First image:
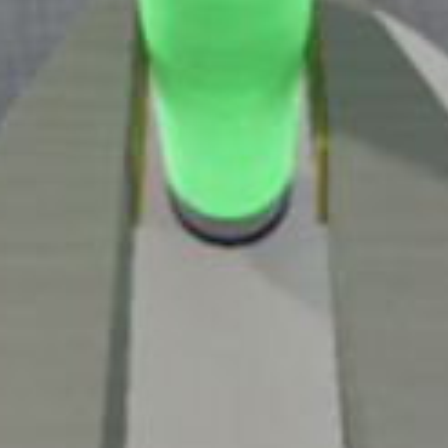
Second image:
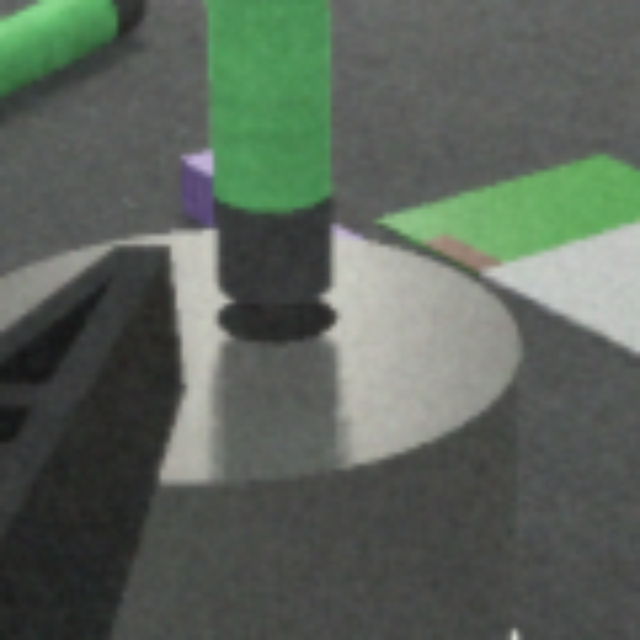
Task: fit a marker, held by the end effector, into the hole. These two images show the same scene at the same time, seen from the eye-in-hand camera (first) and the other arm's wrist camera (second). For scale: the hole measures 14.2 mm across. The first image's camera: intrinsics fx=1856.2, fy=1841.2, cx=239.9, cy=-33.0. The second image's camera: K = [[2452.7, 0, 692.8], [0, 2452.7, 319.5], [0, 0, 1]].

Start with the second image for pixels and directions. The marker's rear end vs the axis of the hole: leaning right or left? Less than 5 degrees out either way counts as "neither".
neither
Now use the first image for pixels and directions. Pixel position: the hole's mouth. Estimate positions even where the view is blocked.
(230, 187)
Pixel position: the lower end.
(229, 181)
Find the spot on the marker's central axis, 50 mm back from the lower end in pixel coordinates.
(226, 57)
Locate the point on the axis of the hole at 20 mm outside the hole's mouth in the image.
(230, 147)
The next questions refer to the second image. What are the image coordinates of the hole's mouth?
(276, 317)
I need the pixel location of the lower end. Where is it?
(275, 289)
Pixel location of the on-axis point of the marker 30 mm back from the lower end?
(269, 42)
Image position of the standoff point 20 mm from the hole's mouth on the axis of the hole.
(272, 156)
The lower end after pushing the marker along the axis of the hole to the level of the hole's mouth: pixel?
(276, 316)
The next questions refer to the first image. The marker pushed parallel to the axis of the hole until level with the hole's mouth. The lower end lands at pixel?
(229, 187)
